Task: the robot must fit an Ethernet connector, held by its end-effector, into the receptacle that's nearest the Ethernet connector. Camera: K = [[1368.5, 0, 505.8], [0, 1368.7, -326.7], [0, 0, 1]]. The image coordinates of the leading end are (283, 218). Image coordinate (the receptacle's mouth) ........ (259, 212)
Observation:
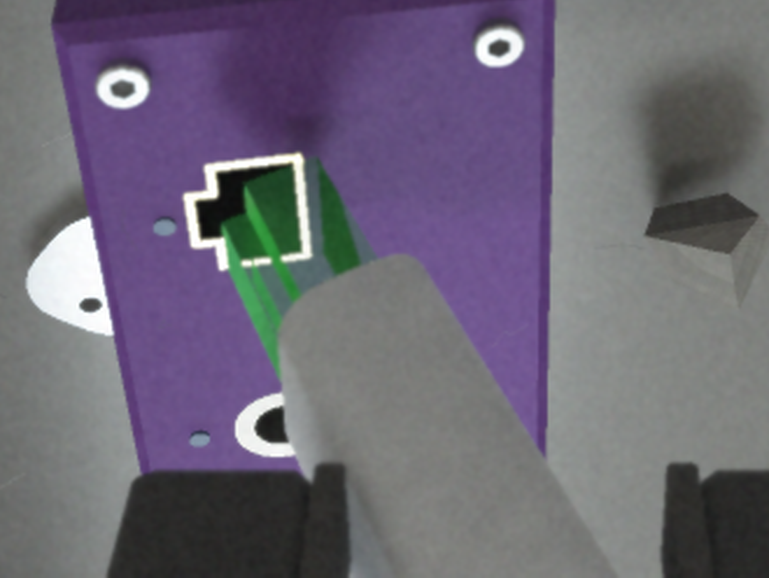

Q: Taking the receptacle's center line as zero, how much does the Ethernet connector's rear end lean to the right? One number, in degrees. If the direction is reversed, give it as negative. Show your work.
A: Leading end at (283, 218)
30 mm back along its center line: (439, 508)
If it were straight, that would be at (288, 572)
The difference has a component of 152.4 px to the right
At about 14.6 px/mm, that's 152.4 / 14.6 = 10.4 mm
Its rear end leans asin(10.4 / 30) = 20° that way, so its leading end points to the left
Answer: +20
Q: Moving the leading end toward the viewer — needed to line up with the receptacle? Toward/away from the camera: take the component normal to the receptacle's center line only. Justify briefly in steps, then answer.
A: Leading end at (283, 218), receptacle at (259, 212)
Gap along the axis ≈ 5.9 mm
Pushed straight in, it lands at (283, 166)
Its miss has a component of 44.8 px toward the viewer
Scale that way ≈ 7.84 px/mm
Offset = 44.8 / 7.84 = 5.7 mm
Answer: No
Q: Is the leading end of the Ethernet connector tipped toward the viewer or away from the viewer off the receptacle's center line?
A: Away
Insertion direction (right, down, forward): [-0.15, -0.45, 0.88]
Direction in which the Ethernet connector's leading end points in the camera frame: [-0.49, -0.36, 0.79]
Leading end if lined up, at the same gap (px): (259, 265)
